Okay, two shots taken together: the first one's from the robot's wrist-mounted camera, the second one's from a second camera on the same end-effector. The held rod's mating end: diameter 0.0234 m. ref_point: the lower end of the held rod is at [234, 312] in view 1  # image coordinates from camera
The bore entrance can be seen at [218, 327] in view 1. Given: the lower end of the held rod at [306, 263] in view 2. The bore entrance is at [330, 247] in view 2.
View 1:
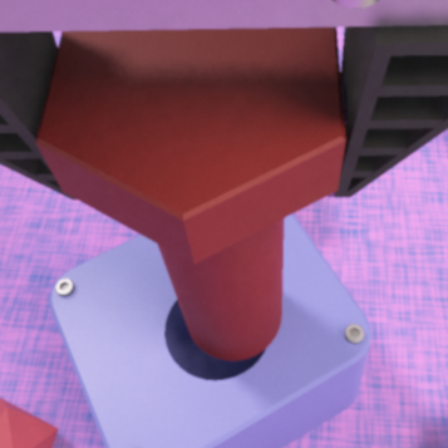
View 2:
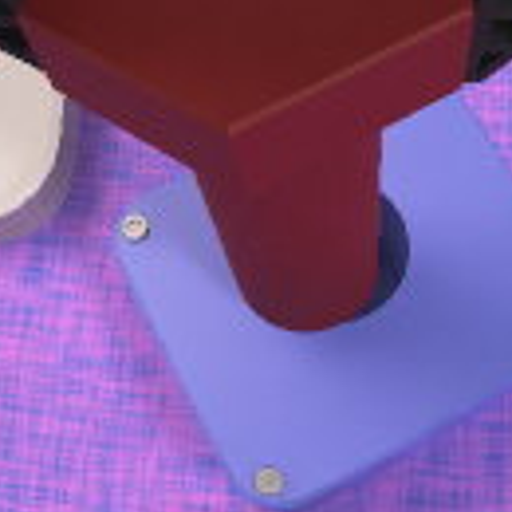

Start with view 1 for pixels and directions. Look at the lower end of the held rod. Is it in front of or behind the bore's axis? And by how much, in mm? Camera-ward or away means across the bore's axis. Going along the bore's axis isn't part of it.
Behind, 2 mm

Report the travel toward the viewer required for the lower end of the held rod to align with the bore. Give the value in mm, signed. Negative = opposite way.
+2

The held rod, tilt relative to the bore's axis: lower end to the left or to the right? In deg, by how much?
Left, 1 degree

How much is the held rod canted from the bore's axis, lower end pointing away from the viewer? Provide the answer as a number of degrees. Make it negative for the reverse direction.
+4

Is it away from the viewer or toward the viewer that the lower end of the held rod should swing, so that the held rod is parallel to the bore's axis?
Toward
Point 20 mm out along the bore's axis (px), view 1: [207, 291]
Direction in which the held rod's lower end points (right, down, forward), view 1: [0.03, 0.52, 0.85]
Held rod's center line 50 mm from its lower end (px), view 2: [280, 117]
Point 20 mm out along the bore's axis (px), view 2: [330, 205]
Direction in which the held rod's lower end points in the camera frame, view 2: [0.03, 0.52, 0.85]
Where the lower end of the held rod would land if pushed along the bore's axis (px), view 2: [306, 265]
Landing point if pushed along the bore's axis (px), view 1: [234, 314]

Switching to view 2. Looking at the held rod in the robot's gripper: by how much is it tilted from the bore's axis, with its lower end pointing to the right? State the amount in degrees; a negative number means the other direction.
+2

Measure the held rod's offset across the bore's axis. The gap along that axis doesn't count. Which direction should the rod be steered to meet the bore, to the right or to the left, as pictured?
It should be steered to the right.

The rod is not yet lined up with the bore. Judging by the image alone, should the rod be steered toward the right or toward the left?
Toward the right
